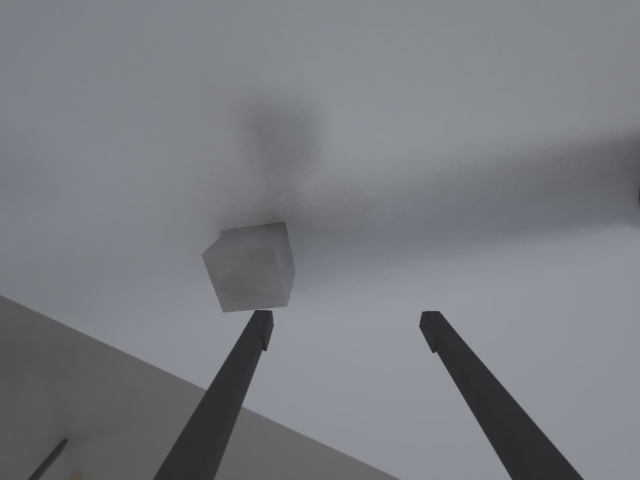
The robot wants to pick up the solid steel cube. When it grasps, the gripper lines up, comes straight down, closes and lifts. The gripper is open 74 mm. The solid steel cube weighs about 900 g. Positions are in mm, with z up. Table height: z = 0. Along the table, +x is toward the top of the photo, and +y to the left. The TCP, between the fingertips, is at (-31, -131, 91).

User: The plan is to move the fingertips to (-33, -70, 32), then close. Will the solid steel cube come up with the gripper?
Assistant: Yes.

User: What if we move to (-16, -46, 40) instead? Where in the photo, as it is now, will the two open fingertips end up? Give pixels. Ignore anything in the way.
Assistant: (164, 246) and (270, 246)

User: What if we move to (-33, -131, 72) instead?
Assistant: (280, 298) and (407, 298)

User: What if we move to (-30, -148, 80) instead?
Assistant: (308, 303) and (445, 303)

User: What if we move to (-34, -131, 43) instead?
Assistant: (287, 273) and (393, 274)

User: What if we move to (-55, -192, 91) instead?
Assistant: (388, 354) and (528, 355)

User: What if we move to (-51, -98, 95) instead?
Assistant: (212, 351) and (352, 353)

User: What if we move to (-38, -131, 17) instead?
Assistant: (293, 261) and (384, 261)

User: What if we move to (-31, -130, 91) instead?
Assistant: (272, 317) and (418, 318)
